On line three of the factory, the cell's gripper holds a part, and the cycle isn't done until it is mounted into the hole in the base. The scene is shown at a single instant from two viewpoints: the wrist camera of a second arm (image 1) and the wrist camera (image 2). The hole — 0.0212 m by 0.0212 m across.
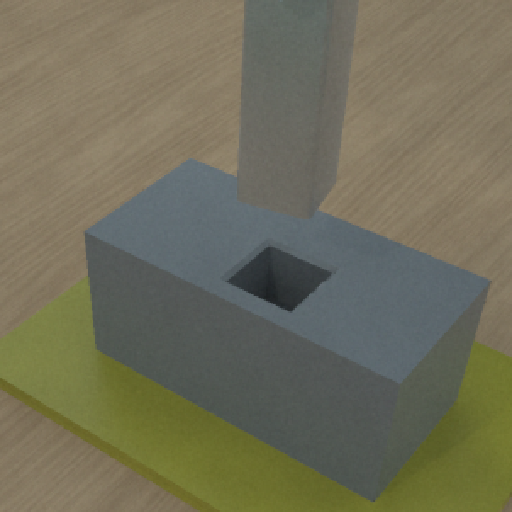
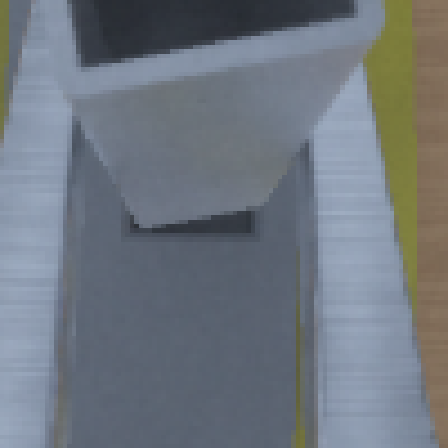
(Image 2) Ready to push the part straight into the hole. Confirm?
Not yet. Twist the part 11.4 degrees clockwise, as seen from its top. Then guide it straight in.
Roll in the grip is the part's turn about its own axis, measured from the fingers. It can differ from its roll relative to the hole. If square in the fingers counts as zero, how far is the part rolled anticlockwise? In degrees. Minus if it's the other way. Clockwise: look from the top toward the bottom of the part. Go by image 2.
+11.4
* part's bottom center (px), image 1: (286, 190)
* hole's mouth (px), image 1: (279, 273)
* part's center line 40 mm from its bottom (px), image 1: (299, 34)
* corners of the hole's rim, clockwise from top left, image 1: (225, 278), (269, 241), (333, 269), (290, 308)
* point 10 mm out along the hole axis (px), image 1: (282, 243)
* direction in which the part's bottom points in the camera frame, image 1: [0.01, 0.70, 0.72]
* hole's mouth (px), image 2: (192, 170)
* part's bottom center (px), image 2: (191, 153)
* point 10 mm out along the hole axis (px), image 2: (192, 163)
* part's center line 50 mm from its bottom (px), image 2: (191, 103)
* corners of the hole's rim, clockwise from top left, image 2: (131, 108), (254, 109), (253, 232), (129, 231)
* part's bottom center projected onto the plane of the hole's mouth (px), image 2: (190, 170)
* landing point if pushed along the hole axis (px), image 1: (279, 273)
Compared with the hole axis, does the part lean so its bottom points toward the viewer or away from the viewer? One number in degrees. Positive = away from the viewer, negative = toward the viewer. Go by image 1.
0.0
